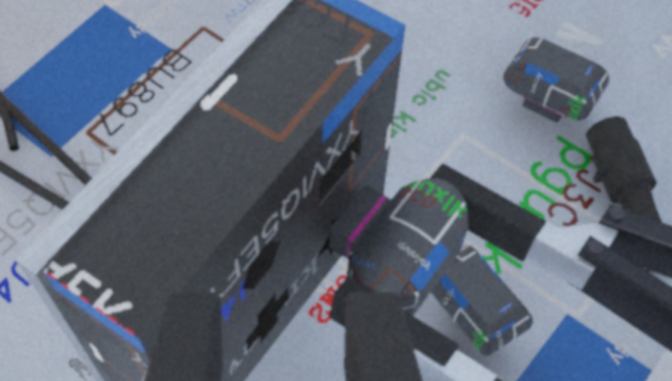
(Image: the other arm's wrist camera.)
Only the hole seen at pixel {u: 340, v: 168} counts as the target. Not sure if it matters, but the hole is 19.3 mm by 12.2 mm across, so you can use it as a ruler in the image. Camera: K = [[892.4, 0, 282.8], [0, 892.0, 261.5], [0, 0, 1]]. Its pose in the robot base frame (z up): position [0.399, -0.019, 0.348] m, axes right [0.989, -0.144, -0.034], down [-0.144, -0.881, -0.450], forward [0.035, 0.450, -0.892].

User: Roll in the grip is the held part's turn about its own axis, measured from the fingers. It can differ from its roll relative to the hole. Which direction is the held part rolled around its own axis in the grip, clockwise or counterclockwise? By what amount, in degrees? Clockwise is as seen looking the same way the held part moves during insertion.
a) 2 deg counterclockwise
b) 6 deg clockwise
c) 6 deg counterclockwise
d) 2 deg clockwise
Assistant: c

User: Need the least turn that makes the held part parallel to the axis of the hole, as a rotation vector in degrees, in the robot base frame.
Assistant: [0, 0, 0]

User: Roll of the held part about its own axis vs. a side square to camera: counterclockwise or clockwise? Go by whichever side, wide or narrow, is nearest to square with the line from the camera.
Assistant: Clockwise

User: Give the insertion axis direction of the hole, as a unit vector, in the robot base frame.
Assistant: [-0.71, 0.70, 0.00]

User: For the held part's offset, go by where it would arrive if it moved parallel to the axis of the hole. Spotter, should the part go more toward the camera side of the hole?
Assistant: Yes

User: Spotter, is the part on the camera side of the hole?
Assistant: No

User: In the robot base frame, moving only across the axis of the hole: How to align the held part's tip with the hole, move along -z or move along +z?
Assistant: +z

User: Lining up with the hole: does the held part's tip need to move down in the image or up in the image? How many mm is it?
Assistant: Up, 11 mm

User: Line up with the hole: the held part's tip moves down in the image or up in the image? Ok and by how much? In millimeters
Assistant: Up, 11 mm
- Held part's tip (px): [346, 215]
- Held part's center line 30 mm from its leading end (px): [433, 268]
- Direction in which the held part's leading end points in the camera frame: [-0.81, -0.51, 0.29]
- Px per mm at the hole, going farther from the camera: 1.1
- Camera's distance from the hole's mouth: 24.1 cm
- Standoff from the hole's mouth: 1 mm
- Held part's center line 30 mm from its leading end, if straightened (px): [433, 268]
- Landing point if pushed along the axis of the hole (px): [343, 213]
